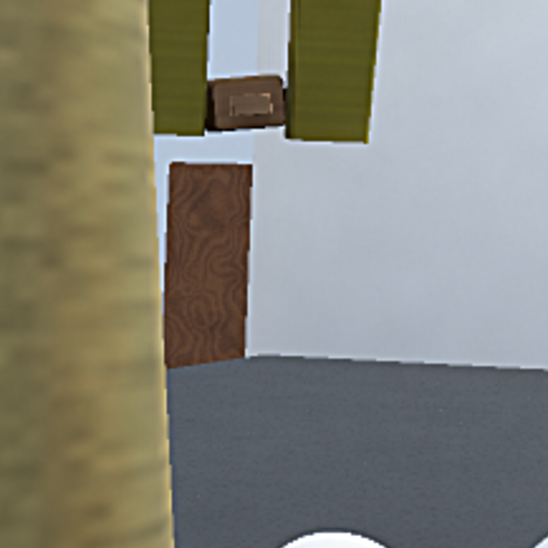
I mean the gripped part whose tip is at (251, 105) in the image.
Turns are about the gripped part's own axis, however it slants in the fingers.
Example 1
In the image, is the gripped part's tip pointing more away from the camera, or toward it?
toward
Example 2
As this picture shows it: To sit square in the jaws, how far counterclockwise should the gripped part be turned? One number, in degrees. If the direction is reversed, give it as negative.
-7
